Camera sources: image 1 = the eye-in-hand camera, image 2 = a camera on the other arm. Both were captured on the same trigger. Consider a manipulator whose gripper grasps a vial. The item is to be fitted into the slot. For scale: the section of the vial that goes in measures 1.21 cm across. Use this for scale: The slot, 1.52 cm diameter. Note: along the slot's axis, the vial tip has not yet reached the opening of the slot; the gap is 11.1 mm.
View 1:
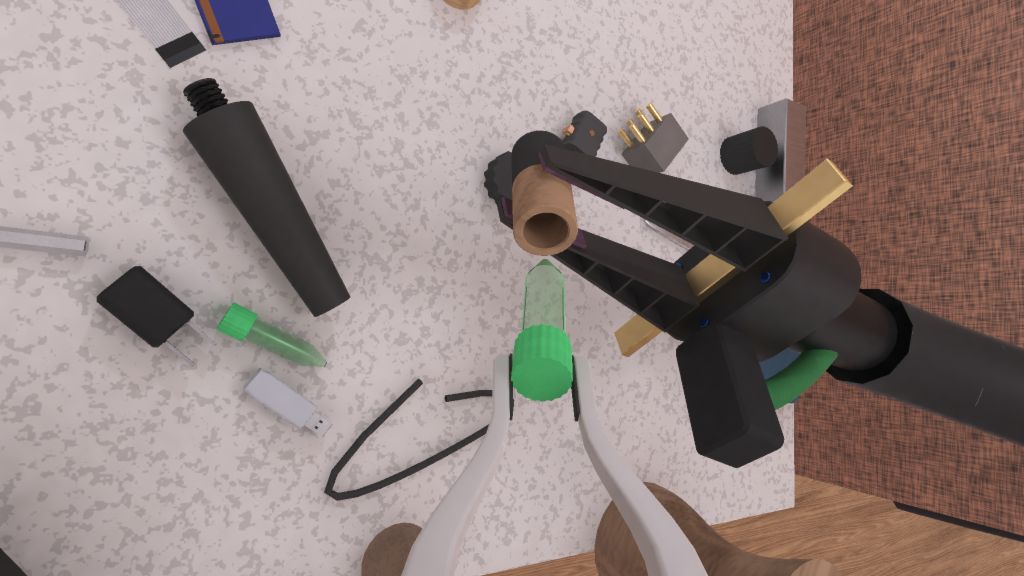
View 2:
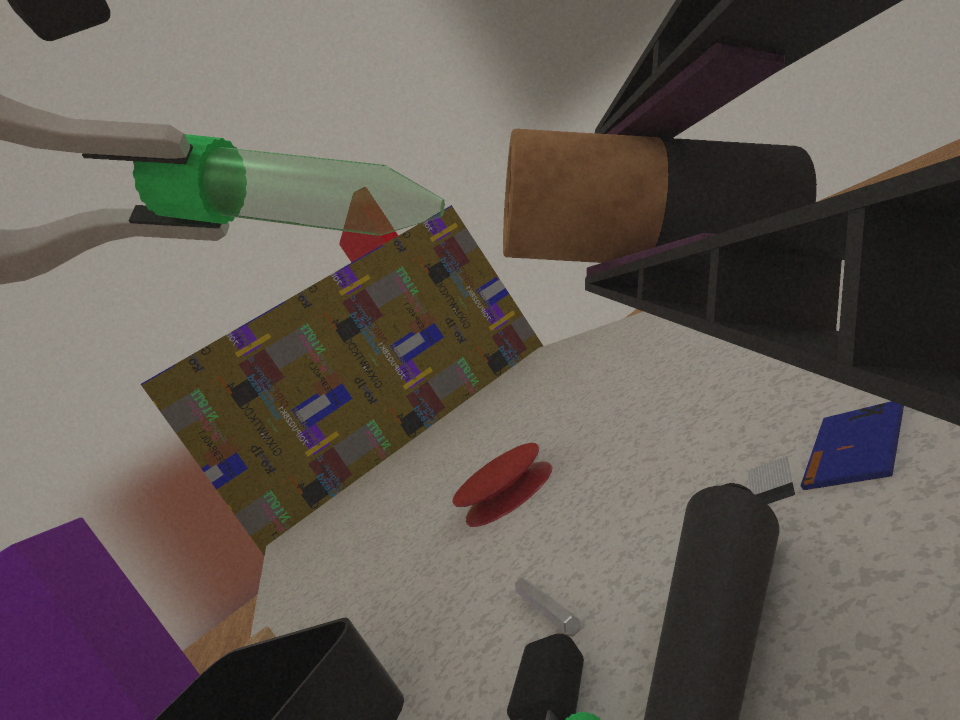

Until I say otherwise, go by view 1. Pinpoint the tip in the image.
(545, 262)
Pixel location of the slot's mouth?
(545, 232)
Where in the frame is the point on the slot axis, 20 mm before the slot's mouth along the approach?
(549, 272)
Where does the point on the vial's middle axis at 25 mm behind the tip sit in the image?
(543, 309)
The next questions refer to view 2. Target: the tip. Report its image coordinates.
(442, 207)
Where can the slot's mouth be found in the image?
(507, 194)
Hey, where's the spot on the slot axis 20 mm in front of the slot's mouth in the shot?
(393, 187)
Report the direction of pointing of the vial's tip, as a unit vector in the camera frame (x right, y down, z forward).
[0.98, 0.15, -0.14]
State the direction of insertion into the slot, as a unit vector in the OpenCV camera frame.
[1.00, 0.06, 0.01]
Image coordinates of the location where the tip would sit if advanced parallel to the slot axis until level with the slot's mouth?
(506, 211)
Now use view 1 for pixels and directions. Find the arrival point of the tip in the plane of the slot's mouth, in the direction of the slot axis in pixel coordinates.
(543, 240)
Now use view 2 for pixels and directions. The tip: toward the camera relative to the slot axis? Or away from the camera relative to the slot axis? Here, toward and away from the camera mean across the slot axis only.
Toward
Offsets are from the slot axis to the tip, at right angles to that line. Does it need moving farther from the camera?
Yes.
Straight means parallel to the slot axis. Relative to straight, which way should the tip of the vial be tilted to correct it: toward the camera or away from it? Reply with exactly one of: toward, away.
away
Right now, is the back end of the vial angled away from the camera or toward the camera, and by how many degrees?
Away from the camera, 10 degrees
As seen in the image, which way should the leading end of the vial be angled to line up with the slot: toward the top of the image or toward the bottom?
top
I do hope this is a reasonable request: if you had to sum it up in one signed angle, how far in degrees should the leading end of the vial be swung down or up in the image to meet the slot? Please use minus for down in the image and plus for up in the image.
+3°
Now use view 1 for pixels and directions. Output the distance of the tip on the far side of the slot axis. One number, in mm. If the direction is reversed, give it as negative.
+4
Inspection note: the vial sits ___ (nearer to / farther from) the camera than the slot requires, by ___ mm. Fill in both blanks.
Farther from, 4 mm
